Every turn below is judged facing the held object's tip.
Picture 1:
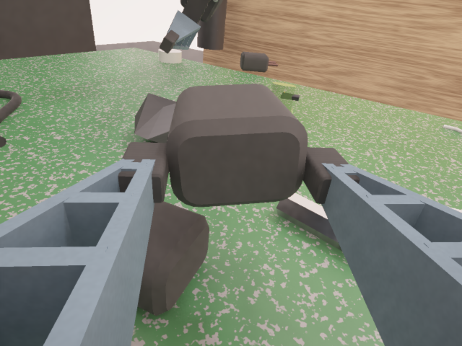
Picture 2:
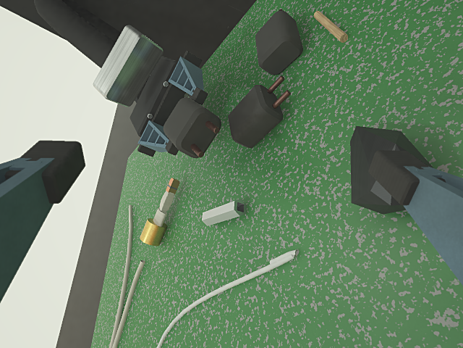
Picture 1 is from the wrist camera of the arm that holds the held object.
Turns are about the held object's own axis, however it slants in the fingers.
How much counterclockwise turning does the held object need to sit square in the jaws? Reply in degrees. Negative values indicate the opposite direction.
5
